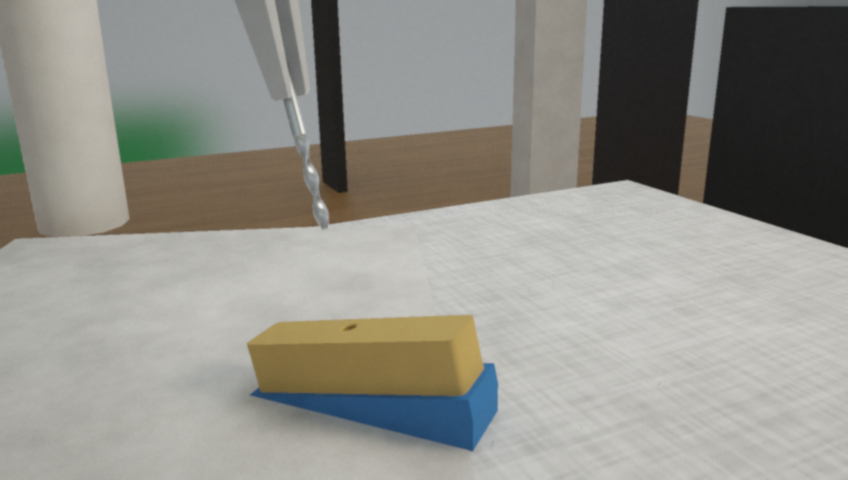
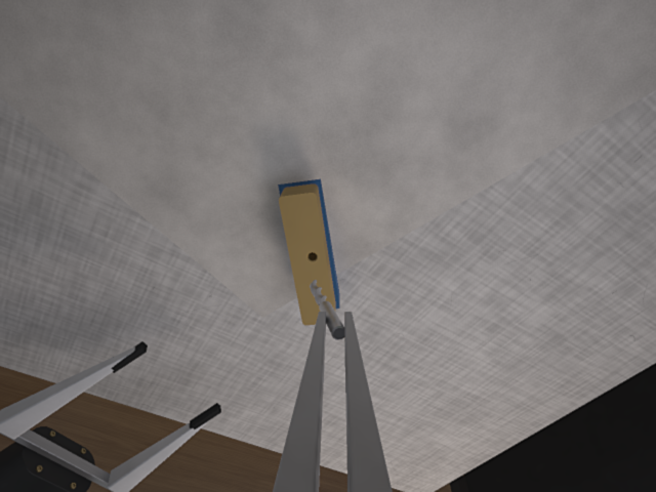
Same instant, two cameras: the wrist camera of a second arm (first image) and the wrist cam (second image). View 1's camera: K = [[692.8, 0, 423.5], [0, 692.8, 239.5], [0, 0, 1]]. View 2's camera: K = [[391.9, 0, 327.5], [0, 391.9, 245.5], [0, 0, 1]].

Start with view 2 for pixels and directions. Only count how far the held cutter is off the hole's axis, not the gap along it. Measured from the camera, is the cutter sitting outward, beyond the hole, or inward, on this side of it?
Inward

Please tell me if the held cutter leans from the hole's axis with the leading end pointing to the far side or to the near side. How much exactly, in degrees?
far side, 14°

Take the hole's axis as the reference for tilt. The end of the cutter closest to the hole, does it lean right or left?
It leans left.

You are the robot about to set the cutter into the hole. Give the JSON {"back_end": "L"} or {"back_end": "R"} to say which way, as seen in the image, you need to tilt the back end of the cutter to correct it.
{"back_end": "L"}
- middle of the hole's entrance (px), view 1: (348, 327)
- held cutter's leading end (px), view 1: (325, 229)
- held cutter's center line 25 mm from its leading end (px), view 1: (310, 175)
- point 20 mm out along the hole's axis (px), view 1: (338, 285)
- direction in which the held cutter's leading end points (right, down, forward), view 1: [0.27, 0.96, -0.06]
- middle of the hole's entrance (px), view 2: (312, 256)
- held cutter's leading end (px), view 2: (313, 283)
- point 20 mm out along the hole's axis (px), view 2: (310, 269)
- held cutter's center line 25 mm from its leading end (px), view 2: (319, 296)
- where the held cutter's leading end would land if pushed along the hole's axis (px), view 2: (316, 253)
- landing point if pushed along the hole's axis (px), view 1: (349, 324)

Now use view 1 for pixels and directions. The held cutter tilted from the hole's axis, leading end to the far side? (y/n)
no

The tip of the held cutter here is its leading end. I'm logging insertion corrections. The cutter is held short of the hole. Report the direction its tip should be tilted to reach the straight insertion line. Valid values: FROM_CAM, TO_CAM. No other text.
FROM_CAM
